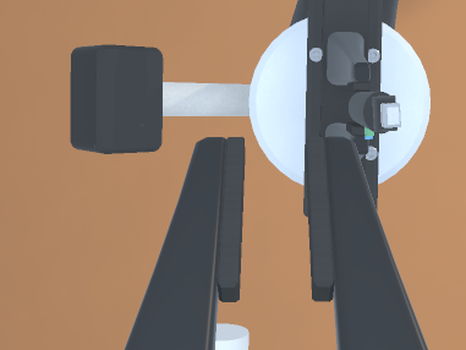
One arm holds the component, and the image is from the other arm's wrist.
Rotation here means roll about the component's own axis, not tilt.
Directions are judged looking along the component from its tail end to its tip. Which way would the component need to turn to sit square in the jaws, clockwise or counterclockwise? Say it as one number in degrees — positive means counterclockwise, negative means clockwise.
5
